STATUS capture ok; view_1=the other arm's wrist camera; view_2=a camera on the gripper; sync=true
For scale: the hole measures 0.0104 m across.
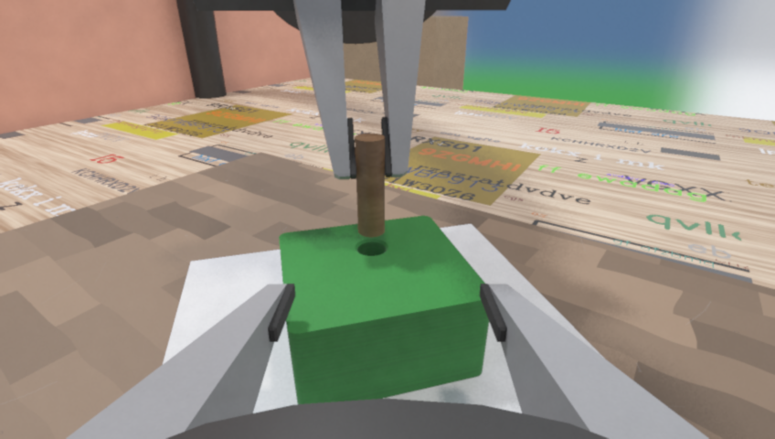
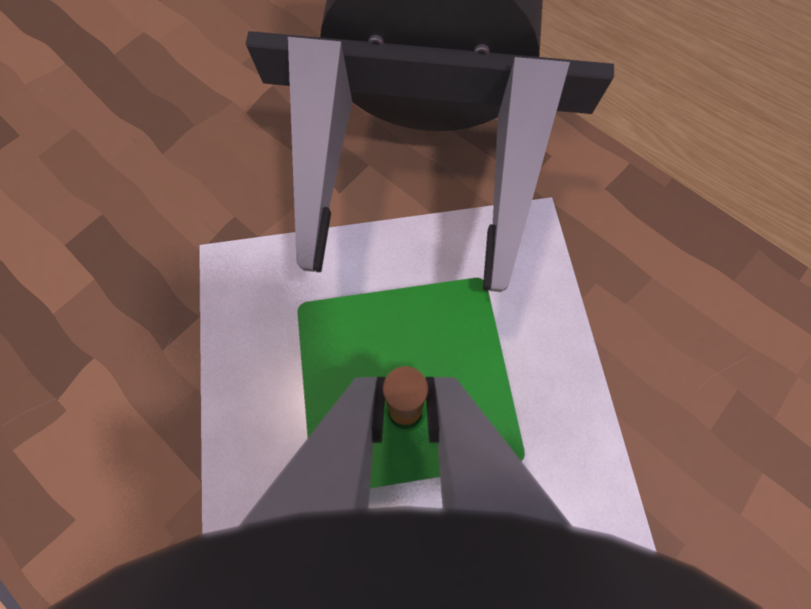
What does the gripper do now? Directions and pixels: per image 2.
It's lined up and straight, so guide it straight in.
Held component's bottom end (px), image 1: (371, 230)
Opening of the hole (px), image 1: (371, 247)
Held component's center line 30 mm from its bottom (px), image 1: (369, 148)
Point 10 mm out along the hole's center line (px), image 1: (371, 222)
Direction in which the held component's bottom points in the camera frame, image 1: [0.00, 0.89, 0.45]
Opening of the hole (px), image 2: (405, 410)
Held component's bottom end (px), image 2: (405, 407)
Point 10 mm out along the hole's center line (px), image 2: (405, 406)
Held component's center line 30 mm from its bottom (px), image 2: (405, 390)
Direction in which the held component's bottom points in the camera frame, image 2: [0.00, 0.33, 0.94]
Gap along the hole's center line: 0.68 cm
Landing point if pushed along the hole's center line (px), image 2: (405, 410)
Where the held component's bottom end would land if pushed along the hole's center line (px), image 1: (371, 247)
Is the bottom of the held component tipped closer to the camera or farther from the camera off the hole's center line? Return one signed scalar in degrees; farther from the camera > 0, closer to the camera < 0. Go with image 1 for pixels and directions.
0
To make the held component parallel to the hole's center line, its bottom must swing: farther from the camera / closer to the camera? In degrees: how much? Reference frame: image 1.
0 degrees
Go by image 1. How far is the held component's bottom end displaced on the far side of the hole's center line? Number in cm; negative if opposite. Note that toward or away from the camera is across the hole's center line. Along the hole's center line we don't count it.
-0.01
